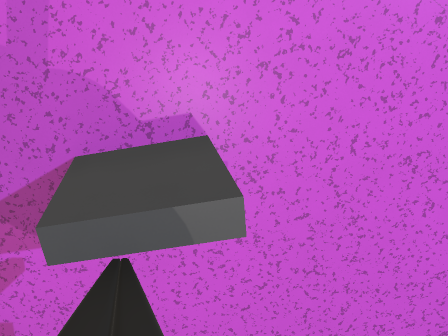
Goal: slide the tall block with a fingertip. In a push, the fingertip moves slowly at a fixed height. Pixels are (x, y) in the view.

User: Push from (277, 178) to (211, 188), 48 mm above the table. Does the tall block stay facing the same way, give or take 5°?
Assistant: Yes

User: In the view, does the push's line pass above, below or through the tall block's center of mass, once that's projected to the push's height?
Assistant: Through it

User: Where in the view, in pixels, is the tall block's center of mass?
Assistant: (142, 188)

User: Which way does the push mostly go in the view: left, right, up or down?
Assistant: left
